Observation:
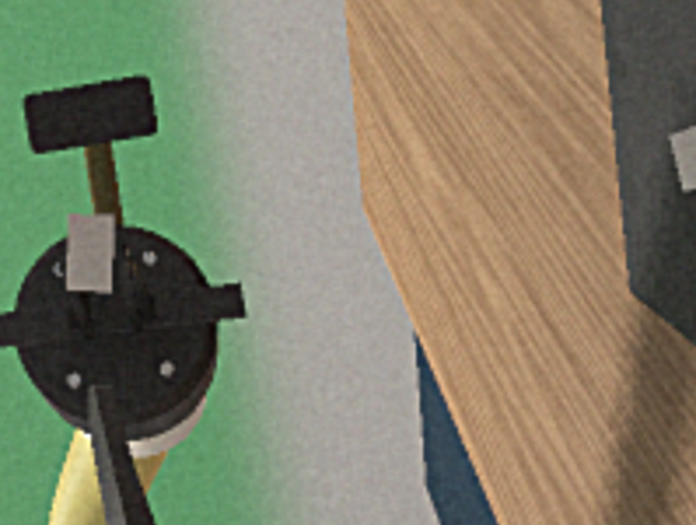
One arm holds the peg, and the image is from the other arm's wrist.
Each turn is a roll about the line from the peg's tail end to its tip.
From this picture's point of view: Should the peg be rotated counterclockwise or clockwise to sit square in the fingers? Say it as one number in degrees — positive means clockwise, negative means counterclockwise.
-11
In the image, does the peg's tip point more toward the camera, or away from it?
toward
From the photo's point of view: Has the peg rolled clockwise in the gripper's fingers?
yes
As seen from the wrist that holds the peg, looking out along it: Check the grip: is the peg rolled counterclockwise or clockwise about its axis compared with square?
counterclockwise
